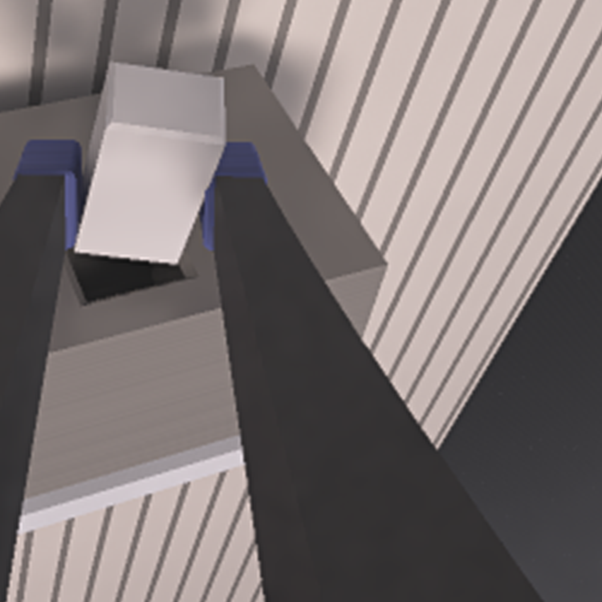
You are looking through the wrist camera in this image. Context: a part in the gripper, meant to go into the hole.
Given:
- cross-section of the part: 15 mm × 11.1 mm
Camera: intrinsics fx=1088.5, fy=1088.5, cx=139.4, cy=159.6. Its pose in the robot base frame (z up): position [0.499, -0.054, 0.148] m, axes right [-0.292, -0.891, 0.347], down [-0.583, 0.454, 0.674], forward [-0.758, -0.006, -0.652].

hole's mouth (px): (124, 255)
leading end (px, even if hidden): (126, 228)
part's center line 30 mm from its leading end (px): (167, 101)
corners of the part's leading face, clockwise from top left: (82, 195), (172, 206), (171, 261), (78, 250)
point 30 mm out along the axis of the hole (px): (136, 108)
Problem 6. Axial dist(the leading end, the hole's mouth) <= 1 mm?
no
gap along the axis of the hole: 6.1 mm
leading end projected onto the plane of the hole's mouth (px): (124, 254)
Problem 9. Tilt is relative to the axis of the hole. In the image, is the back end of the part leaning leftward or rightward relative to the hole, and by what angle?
Rightward, 7°
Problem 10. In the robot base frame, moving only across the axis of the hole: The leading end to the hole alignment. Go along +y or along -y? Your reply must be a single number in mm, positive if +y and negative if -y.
0.0
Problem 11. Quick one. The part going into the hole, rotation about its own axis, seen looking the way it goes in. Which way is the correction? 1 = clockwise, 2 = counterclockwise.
2
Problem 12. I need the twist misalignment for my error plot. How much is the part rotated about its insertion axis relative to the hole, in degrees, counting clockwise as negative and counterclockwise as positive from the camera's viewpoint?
-21°
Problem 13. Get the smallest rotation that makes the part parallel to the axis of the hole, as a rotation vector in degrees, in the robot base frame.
[4, 10, 3]
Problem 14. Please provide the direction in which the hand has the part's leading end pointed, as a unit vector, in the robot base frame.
[-0.89, 0.42, -0.19]
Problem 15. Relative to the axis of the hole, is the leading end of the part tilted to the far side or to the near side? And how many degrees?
far side, 9°
